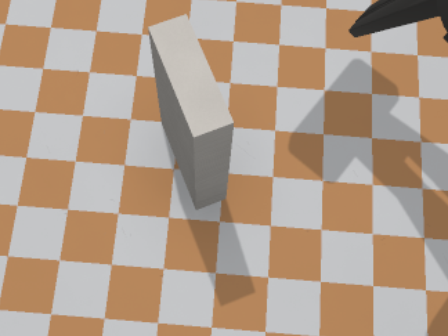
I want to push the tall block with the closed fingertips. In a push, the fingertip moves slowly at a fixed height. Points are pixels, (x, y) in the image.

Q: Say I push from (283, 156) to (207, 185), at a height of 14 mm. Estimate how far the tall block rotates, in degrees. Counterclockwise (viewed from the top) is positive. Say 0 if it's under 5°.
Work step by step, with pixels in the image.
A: In the image, it goes mostly left.
The center of mass is at (191, 123). Projected to the push's height, it's at (192, 152).
The push's line passes below the center of mass.
Pushing left, below the center of mass, turns it clockwise.
Answer: -26
